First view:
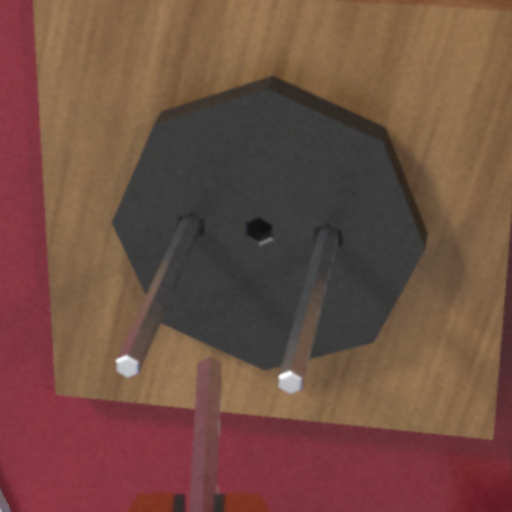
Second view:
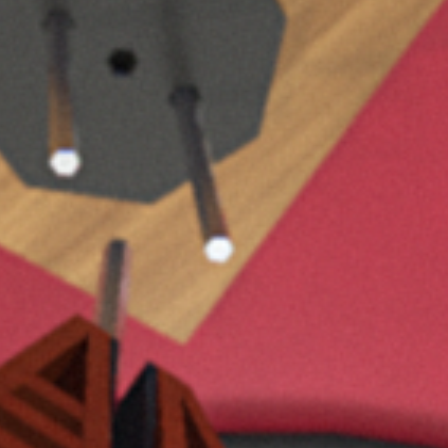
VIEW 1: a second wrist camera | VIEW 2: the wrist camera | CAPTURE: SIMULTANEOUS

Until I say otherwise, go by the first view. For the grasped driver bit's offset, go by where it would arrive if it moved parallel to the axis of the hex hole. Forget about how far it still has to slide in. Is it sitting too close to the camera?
Yes

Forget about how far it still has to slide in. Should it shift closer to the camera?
No

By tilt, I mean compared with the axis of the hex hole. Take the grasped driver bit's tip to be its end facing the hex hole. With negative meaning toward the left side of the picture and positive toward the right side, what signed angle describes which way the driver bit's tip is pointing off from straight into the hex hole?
-10°

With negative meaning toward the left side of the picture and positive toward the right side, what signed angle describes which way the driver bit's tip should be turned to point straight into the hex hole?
+10°
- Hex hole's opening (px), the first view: [259, 231]
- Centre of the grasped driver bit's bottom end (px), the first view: [209, 367]
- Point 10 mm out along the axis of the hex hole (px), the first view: [246, 266]
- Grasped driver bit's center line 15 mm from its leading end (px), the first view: [205, 453]
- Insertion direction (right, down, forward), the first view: [0.17, -0.39, 0.91]
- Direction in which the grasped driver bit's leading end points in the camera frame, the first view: [0.00, -0.45, 0.89]
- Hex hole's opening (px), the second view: [122, 61]
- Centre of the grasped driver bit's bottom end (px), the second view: [117, 249]
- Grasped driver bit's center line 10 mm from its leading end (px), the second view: [112, 292]
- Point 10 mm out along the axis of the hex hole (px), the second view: [127, 96]
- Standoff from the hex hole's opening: 40.2 mm
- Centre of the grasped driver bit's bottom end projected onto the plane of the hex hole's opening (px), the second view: [99, 81]
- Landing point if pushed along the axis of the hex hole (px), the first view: [266, 207]

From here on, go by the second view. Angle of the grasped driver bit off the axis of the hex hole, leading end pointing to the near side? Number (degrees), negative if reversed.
-9

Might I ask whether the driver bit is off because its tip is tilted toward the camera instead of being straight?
No
